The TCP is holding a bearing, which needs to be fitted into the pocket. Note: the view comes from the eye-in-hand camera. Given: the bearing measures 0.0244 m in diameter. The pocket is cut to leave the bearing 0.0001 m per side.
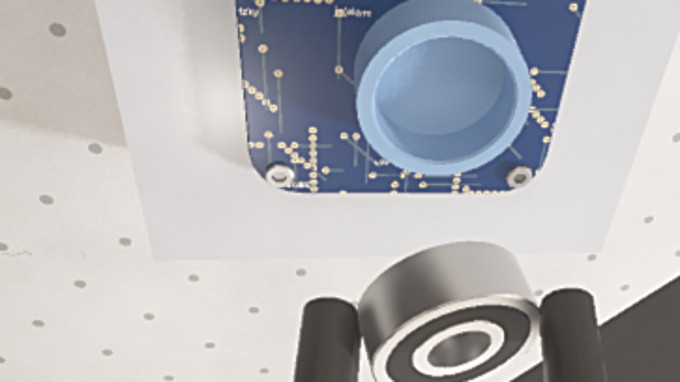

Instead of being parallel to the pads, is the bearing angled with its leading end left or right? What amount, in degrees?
17° left
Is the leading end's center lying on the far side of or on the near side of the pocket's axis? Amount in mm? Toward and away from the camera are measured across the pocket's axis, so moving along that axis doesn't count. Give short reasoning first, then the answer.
Leading end at (440,297), pocket at (445,104)
Gap along the axis ≈ 37.5 mm
Pushed straight in, it lands at (411,146)
Its miss has a component of 32.7 px to the far side
Scale that way ≈ 4.77 px/mm
Offset = 32.7 / 4.77 = 6.9 mm
Answer: 6.9 mm to the far side
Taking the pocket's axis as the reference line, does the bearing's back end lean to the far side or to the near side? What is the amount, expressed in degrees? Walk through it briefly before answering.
If it were straight, the bearing would be seen about 48° from end-on
It's seen about 58° from end-on
Its back end leans 58 - 48 = 10° to the far side, so its leading end points to the near side
Answer: 10° to the far side
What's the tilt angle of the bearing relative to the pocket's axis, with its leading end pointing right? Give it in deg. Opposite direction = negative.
-7
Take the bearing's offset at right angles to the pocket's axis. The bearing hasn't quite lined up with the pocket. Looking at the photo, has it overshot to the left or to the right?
It has overshot to the left.
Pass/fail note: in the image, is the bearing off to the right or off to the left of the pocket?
Off to the left
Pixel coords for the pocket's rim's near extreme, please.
(432,40)
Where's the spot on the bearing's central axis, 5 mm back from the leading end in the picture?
(451,325)
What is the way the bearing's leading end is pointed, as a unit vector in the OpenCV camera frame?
[-0.31, -0.76, 0.57]
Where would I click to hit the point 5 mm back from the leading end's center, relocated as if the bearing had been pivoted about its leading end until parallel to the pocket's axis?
(446,323)
